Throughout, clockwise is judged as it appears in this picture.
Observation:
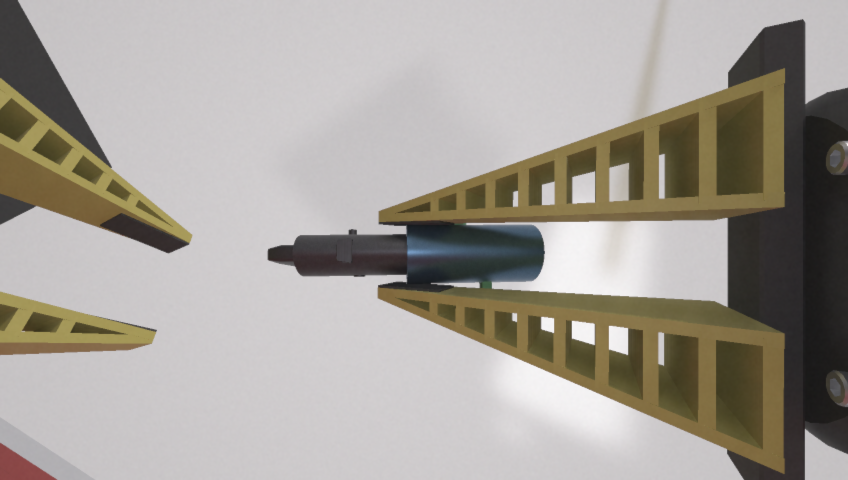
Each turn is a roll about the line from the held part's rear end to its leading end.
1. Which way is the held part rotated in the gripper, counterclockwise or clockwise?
clockwise
